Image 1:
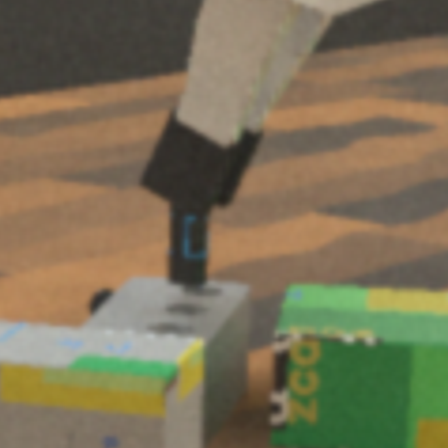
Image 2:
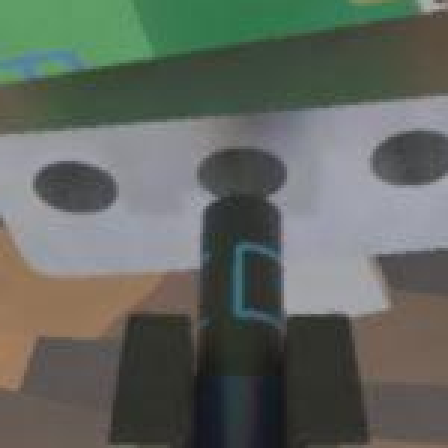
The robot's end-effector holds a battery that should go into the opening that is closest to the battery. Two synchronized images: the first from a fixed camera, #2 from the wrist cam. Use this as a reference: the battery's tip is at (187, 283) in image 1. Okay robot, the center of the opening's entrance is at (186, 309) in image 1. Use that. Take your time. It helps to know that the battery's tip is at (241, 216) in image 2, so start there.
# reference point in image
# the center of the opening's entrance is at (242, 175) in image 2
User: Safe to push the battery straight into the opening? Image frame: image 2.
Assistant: Yes. It's lined up and straight, so slide it straight in.
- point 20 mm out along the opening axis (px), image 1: (188, 232)
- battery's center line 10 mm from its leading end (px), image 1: (188, 245)
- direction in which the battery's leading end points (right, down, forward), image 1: [-0.05, 0.92, 0.39]
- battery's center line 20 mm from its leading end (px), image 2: (240, 350)
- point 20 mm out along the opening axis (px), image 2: (241, 302)
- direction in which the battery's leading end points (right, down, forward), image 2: [0.01, -0.69, 0.73]
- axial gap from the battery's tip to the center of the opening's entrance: 6.9 mm
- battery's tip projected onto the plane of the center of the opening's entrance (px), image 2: (242, 175)
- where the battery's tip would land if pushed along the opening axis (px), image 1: (186, 309)
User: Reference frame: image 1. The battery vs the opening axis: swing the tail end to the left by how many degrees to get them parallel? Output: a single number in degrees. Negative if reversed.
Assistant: 0
